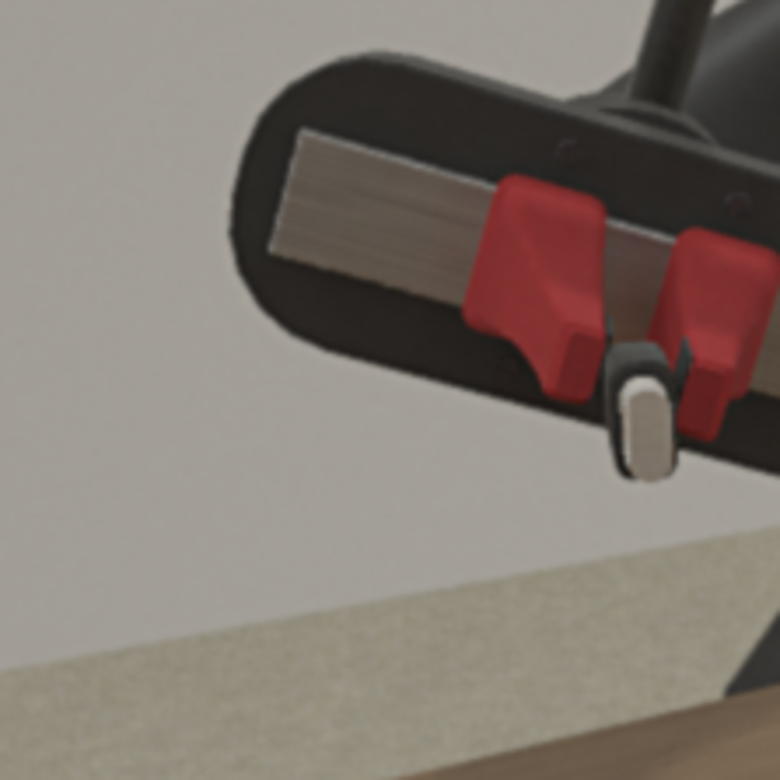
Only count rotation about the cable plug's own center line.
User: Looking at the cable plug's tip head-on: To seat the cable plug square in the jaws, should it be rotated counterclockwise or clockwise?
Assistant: Clockwise
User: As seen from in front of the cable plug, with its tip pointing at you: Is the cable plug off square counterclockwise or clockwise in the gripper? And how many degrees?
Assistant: 19° counterclockwise
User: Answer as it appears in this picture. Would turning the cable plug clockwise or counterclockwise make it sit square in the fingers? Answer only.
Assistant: Clockwise
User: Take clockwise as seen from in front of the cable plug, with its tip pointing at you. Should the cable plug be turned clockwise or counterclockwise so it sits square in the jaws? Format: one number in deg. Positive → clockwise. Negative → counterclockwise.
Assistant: 19
